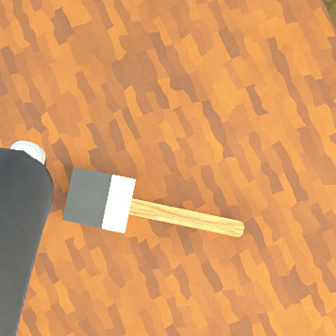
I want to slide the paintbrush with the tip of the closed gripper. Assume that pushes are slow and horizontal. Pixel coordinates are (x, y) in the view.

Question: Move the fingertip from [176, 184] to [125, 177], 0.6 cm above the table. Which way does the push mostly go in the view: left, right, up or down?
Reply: left

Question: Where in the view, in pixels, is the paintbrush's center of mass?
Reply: [131, 206]

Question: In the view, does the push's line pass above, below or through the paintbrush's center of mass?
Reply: Above it

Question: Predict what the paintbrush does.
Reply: It slides, and turns counterclockwise by about 10° (seen from above).
